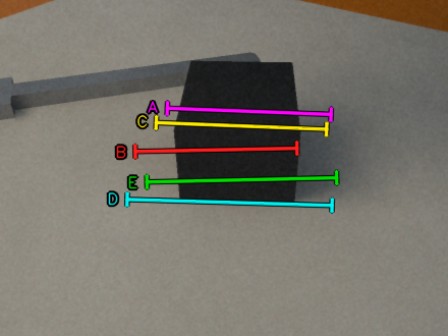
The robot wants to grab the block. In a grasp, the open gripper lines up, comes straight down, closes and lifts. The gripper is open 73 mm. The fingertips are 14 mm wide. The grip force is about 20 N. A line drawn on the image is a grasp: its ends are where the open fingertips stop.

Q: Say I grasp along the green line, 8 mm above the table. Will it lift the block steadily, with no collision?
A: Yes.
